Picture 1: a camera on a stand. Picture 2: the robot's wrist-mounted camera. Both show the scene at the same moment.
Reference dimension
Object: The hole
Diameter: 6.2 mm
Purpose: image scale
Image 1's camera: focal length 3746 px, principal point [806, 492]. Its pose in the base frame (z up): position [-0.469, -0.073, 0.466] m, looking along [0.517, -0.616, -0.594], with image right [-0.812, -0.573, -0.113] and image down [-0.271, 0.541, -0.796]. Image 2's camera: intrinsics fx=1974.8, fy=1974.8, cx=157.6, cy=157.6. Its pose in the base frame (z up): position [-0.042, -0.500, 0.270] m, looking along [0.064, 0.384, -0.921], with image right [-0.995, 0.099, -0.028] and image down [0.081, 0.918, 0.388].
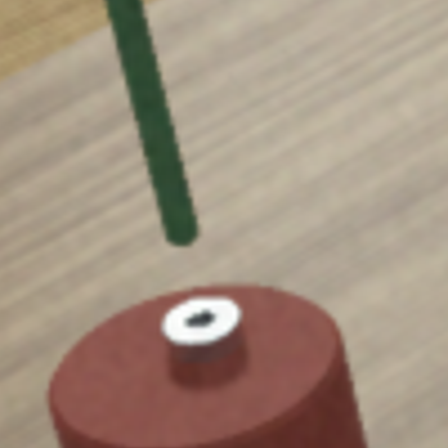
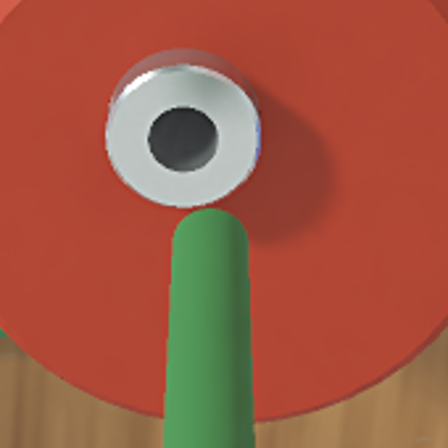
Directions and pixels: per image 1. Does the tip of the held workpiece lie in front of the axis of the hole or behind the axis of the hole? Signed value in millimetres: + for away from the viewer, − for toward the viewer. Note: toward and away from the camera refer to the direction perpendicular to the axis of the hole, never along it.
-2.6
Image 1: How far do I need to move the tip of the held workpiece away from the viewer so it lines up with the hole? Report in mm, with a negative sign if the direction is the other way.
2.6
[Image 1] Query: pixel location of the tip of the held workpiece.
[184, 240]
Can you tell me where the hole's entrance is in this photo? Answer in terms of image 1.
[201, 319]
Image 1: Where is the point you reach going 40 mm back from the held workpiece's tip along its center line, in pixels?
[133, 39]
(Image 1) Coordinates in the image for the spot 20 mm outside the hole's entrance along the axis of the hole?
[176, 224]
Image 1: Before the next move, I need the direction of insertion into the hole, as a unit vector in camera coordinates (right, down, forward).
[0.11, 0.80, 0.59]
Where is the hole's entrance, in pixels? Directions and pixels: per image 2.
[183, 139]
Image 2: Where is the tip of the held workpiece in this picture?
[210, 237]
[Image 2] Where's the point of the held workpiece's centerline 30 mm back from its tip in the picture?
[209, 432]
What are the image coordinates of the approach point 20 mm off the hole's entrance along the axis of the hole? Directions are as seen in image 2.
[179, 236]
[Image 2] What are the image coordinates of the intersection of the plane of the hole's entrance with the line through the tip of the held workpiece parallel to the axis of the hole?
[211, 150]
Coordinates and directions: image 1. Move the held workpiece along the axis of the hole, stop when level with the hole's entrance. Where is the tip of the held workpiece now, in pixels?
[206, 326]
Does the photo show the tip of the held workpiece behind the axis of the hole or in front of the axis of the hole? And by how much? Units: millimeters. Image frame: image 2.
Behind, 1.0 mm
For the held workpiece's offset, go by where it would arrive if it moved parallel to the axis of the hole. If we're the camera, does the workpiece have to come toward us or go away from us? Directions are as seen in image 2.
toward us
